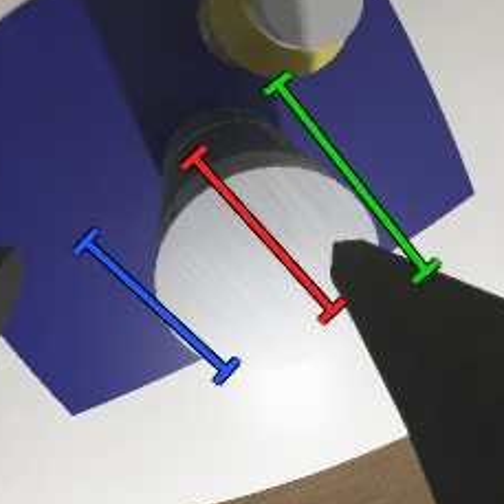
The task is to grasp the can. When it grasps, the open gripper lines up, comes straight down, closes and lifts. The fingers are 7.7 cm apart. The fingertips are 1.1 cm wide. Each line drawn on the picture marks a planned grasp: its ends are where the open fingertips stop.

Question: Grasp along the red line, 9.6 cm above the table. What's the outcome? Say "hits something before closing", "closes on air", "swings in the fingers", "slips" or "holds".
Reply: holds
